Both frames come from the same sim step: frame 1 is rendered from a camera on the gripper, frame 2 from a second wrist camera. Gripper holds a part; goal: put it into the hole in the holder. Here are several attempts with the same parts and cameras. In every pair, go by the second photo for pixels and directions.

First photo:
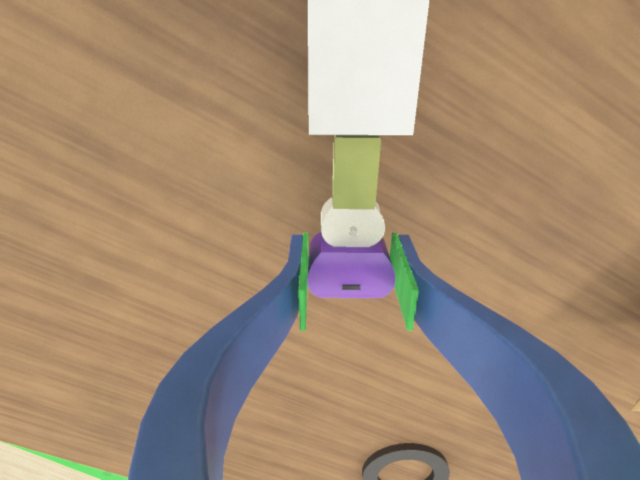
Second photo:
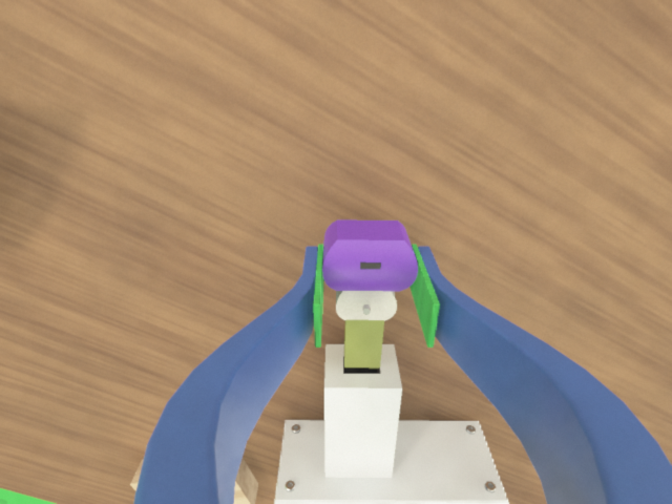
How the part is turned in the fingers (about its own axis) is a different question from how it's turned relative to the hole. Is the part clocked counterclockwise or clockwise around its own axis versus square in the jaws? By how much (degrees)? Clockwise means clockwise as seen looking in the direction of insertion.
0.0°
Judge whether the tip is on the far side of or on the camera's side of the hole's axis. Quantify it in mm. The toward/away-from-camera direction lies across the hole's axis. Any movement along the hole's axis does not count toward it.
camera's side, 0.1 mm
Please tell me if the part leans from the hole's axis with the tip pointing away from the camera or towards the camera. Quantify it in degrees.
towards, 0.1°
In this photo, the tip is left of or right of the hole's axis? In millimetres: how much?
0.0 mm
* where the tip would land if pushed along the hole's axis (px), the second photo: (361, 365)

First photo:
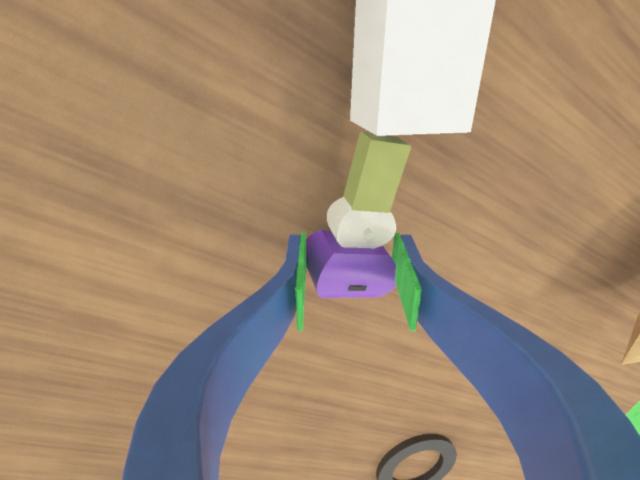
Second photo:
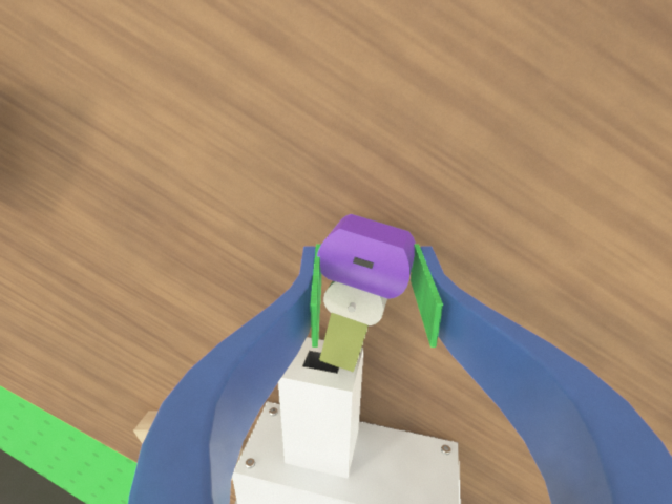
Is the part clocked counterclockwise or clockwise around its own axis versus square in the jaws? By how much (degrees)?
clockwise, 15.8°
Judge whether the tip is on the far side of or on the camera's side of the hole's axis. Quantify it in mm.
camera's side, 2.0 mm
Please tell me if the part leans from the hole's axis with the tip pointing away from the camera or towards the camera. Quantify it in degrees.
towards, 2.4°
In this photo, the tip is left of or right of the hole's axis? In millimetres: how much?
right, 6.0 mm
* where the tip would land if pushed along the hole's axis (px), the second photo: (339, 365)

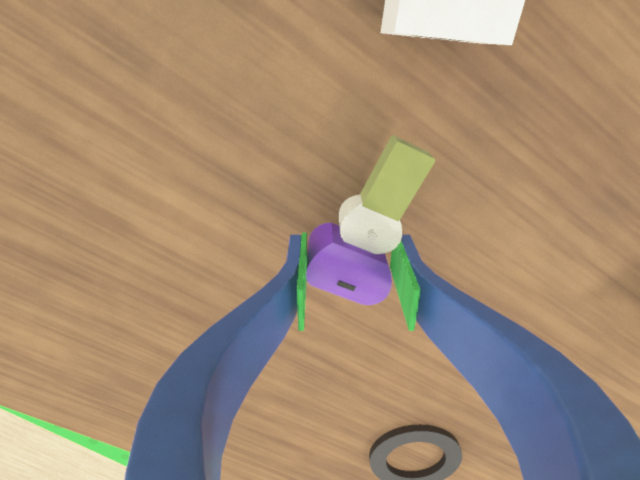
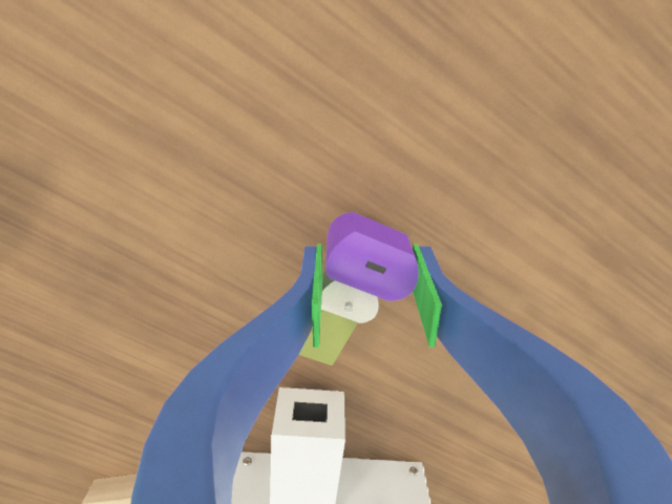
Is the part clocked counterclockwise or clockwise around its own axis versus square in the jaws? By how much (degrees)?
0.0°
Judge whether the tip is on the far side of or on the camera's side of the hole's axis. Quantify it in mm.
far side, 2.7 mm
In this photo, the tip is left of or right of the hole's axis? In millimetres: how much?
right, 0.1 mm
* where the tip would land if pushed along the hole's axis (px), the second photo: (311, 406)

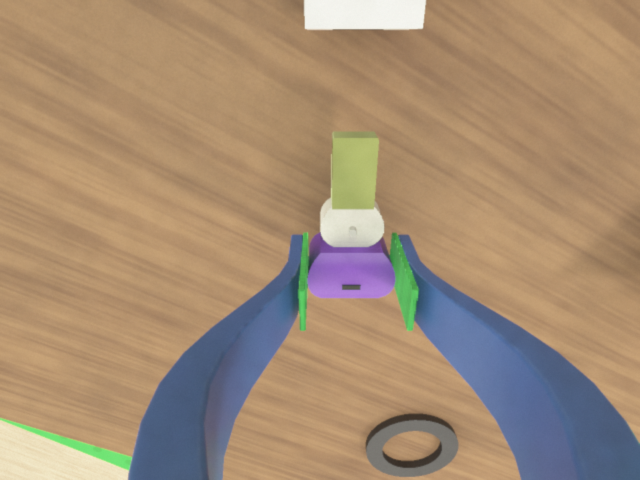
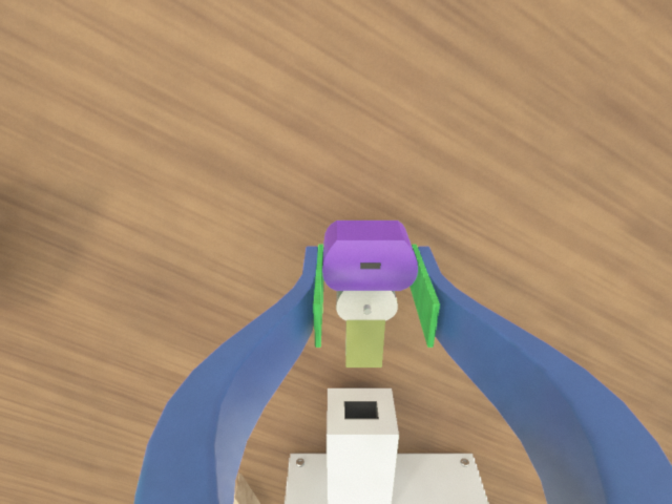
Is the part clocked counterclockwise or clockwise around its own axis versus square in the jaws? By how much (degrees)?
0.0°
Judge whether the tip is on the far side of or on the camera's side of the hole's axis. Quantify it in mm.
0.0 mm
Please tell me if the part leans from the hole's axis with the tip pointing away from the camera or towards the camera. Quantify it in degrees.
0.0°
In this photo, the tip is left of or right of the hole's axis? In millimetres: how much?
0.0 mm
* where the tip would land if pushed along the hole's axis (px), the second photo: (361, 410)

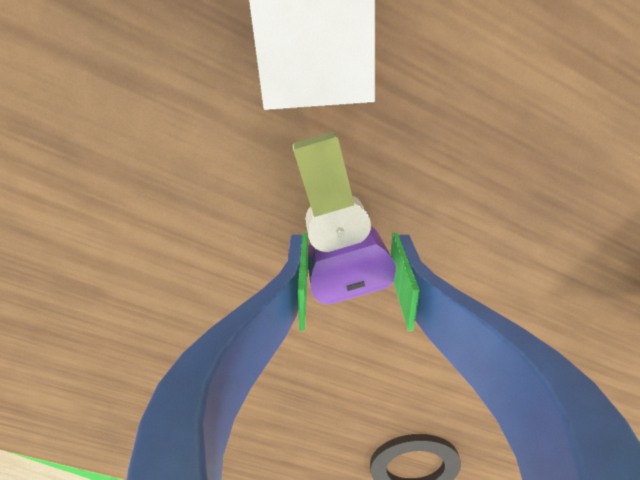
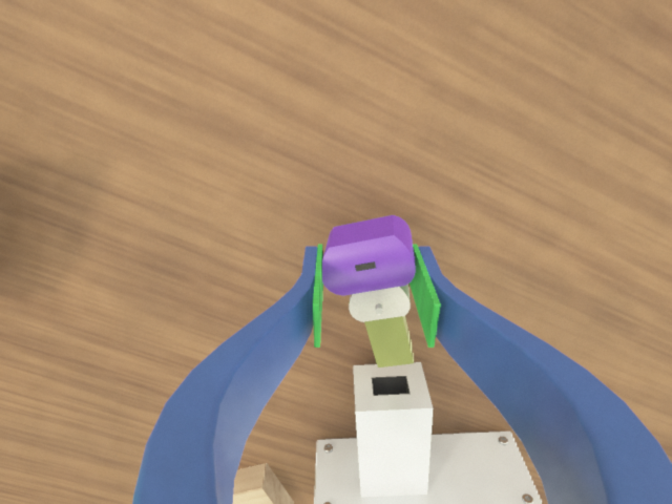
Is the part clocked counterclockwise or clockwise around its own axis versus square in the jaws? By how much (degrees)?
clockwise, 6.4°
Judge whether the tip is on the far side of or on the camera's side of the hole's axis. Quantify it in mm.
far side, 2.4 mm
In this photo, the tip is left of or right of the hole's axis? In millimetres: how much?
right, 2.0 mm
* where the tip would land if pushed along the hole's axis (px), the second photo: (395, 380)
